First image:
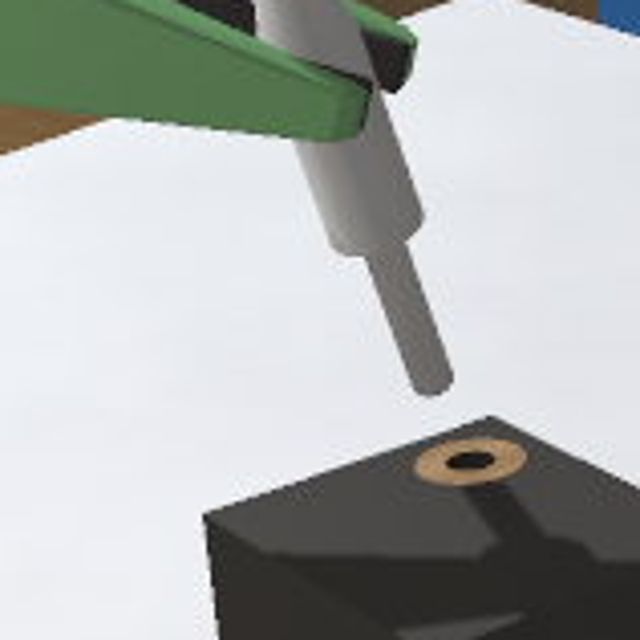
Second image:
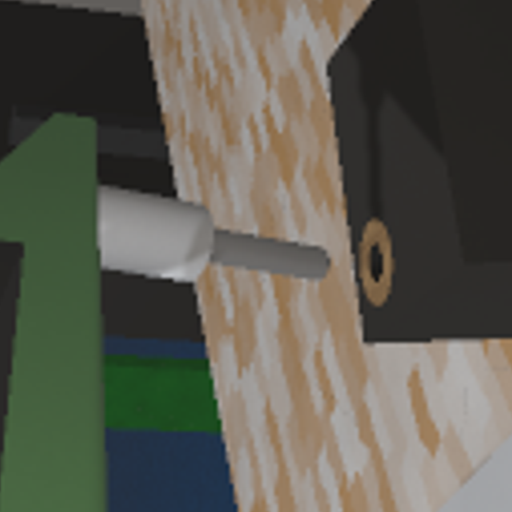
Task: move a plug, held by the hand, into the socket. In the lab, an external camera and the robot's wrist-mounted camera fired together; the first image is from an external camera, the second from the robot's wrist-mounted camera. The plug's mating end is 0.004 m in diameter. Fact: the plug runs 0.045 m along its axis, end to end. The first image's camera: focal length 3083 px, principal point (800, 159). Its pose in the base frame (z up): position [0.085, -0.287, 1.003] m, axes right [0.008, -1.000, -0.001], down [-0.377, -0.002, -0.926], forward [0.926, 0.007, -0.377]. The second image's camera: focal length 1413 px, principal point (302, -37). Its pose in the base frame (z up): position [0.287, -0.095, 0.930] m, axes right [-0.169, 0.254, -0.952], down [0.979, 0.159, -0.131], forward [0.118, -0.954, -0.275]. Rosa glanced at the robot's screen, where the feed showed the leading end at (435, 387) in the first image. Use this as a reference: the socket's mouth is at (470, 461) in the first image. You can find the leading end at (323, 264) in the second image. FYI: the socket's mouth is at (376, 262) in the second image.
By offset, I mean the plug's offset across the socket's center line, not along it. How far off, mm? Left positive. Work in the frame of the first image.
2.6 mm
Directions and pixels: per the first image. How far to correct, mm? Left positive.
-2.6 mm
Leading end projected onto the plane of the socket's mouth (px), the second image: (384, 263)
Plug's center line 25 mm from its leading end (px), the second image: (139, 232)
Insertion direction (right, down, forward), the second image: [0.95, 0.05, 0.32]
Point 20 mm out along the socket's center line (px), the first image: (451, 260)
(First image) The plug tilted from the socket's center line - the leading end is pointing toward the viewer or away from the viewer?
Away
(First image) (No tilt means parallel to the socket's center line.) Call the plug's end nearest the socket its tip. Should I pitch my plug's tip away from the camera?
No.
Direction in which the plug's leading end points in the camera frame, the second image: [0.83, 0.25, 0.50]
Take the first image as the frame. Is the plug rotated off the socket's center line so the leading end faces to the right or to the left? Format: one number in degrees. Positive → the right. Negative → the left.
11.9
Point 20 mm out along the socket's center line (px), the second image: (220, 264)
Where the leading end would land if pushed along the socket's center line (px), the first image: (443, 466)
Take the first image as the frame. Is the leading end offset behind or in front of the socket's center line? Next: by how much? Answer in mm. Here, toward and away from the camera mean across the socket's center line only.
In front, 0.4 mm
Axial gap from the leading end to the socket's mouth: 7.9 mm
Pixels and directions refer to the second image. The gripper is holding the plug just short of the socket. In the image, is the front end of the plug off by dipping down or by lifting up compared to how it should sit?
down
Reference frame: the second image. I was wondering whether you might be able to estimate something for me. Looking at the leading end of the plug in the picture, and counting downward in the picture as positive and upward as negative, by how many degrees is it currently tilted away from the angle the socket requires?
+8.7°
